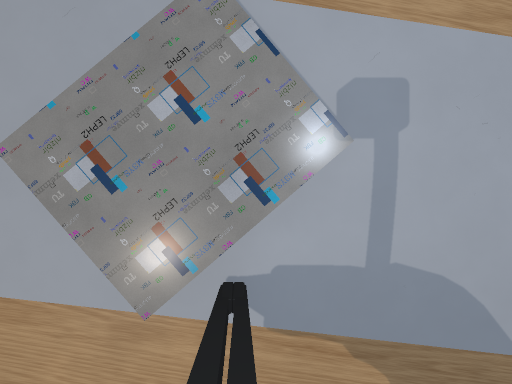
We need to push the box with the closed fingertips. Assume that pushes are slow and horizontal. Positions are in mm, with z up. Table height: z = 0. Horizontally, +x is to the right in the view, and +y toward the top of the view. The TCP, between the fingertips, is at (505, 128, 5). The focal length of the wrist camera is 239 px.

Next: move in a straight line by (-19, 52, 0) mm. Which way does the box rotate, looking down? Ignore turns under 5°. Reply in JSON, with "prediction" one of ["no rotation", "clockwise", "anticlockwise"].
{"prediction": "no rotation"}
